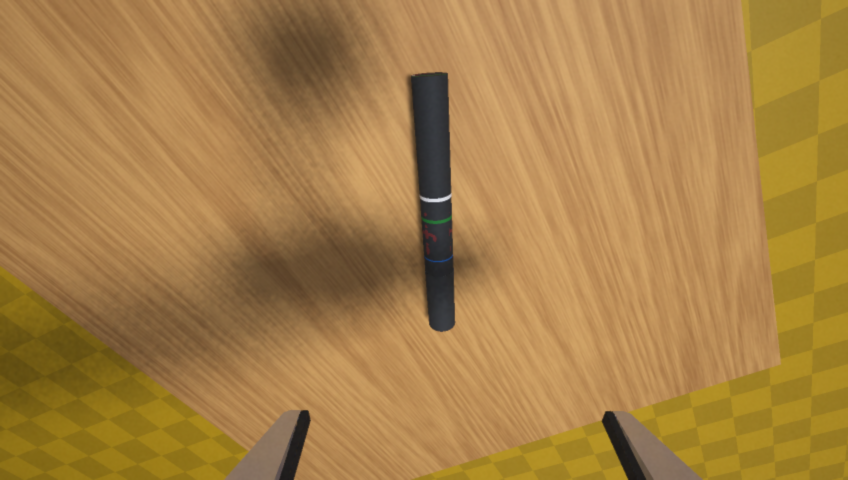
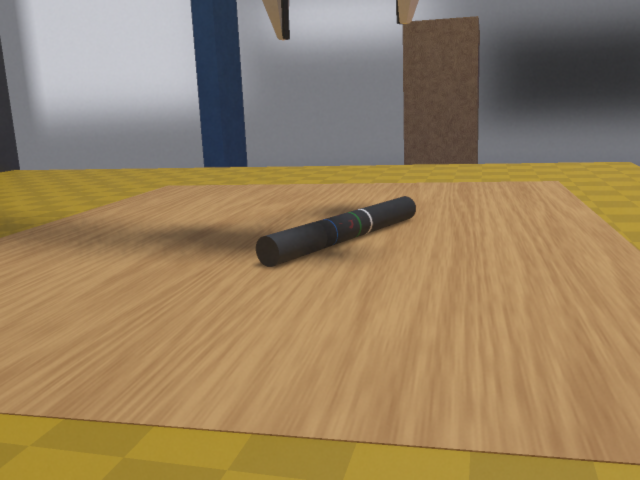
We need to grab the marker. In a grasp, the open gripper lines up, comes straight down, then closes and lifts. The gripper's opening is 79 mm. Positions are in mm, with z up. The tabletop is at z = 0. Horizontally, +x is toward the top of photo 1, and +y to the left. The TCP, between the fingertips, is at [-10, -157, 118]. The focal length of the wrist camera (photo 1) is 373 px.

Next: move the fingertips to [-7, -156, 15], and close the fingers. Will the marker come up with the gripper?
No.
